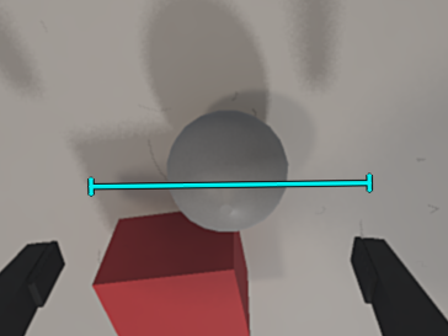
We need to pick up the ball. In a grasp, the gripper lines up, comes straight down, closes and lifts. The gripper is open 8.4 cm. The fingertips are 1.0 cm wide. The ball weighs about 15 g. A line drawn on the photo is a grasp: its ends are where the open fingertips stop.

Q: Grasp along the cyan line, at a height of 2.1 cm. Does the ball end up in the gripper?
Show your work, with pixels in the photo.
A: Open fingertips: (91, 186) and (369, 182)
Way in: clear.
The fingers overlap it by 1.5 cm from their tips.
Width at the pads: 3.4 cm
Once gripped, the pads press on it about 10° from head-on.
Weight: about 15 g
Center of mass: (227, 169), 0.3 cm horizontally from the middle of where it's gripped
The pads can hold that.
Answer: Yes
